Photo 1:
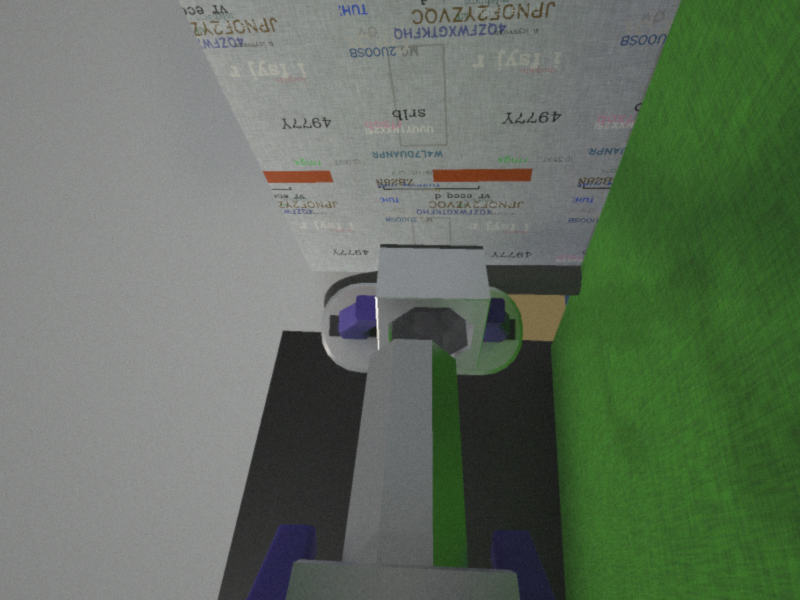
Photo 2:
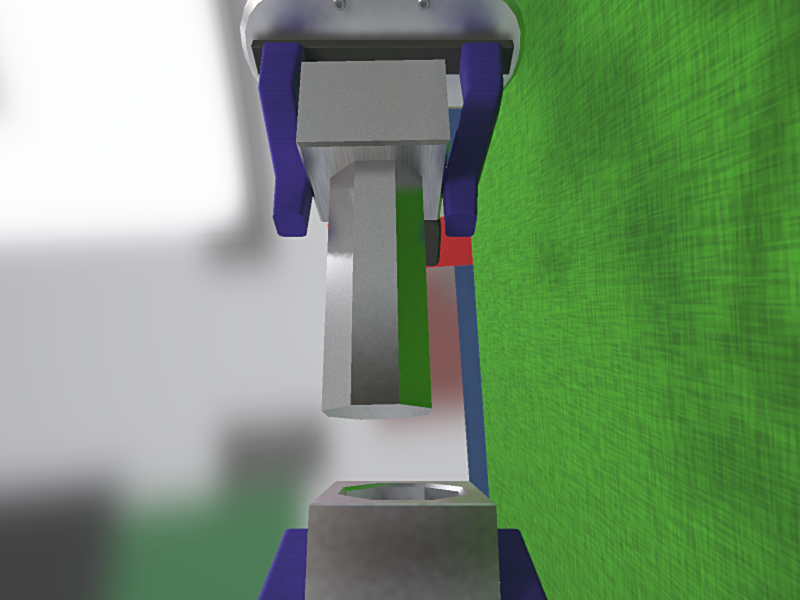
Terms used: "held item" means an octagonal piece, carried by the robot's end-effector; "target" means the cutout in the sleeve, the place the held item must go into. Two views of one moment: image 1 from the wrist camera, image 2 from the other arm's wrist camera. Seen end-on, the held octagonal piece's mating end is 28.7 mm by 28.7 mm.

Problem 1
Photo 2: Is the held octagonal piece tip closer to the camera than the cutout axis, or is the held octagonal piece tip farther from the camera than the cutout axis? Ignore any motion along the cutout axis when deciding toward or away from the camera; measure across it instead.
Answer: Farther

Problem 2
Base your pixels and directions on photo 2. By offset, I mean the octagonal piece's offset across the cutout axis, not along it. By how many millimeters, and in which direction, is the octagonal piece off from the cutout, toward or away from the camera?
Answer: 4.7 mm away from the camera

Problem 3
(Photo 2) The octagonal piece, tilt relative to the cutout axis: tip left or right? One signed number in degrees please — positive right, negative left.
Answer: +1

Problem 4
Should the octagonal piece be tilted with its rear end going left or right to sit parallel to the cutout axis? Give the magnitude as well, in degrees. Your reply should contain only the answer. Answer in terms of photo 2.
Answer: Right, 1°

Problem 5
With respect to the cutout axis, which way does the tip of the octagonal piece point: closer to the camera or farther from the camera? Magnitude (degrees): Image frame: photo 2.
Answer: Closer, 7°

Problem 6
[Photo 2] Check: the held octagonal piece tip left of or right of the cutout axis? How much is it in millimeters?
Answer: Left, 6.6 mm

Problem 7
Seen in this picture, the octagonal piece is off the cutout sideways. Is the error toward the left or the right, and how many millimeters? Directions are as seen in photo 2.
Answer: Toward the left, 6.6 mm
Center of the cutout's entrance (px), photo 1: (430, 336)
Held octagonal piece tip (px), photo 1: (412, 370)
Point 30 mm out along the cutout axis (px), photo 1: (432, 405)
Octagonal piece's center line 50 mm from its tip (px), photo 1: (406, 512)
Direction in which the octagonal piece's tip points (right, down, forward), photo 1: [0.04, -0.63, 0.78]
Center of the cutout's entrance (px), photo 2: (402, 490)
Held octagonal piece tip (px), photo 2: (377, 412)
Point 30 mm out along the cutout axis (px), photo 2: (402, 371)
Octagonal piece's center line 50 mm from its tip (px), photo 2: (377, 247)
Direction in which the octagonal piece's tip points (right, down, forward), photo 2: [0.02, 0.94, -0.35]
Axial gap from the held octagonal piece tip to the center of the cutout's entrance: 19.2 mm
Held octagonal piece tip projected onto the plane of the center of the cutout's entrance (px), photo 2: (377, 488)
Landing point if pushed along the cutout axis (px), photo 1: (412, 327)

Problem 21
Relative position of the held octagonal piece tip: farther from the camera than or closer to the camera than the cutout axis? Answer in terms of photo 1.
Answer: Closer

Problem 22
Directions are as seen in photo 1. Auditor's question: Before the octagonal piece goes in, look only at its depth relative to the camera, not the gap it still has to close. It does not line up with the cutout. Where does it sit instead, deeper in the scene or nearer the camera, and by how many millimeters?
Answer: Nearer the camera, 4.8 mm
